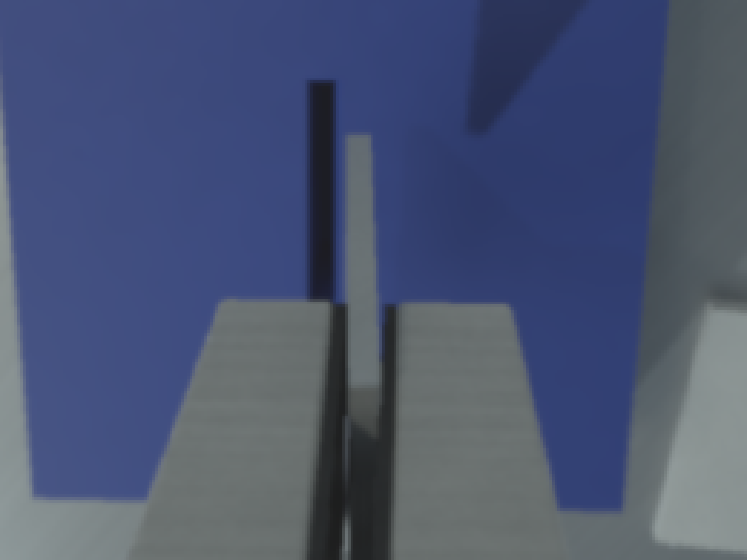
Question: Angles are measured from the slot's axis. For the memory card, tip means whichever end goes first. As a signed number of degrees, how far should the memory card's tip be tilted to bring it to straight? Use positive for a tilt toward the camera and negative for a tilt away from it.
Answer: -4°
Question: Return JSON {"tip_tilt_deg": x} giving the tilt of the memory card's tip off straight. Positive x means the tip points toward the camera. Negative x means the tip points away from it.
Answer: {"tip_tilt_deg": 4}
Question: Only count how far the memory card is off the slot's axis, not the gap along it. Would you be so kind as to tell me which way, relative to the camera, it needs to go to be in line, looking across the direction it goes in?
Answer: Away from the camera
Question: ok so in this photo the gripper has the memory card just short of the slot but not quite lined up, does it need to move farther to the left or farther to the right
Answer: farther to the left
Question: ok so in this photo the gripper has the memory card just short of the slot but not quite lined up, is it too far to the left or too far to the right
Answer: too far to the right
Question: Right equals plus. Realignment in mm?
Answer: -3.7 mm
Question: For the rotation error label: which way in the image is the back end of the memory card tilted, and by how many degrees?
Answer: Right, 4°
